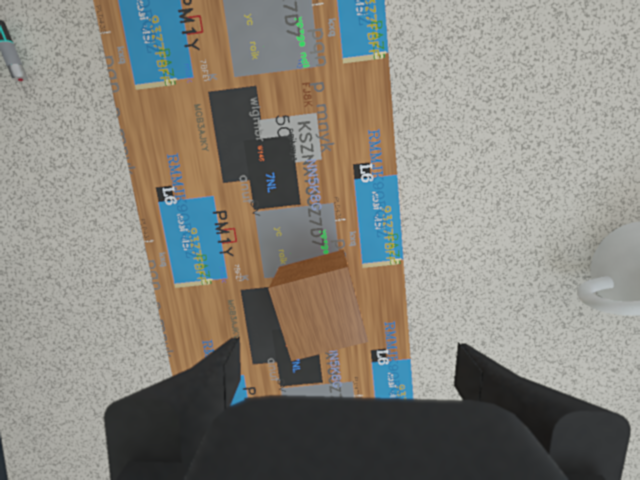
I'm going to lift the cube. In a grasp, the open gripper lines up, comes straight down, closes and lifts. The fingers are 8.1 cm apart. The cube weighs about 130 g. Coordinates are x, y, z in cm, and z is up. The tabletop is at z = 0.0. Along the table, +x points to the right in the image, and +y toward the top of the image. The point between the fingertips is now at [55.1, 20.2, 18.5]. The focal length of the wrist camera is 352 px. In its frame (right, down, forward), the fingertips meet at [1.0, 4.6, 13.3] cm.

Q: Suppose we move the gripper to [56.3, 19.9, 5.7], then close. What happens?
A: A finger hits the cube on the way in.
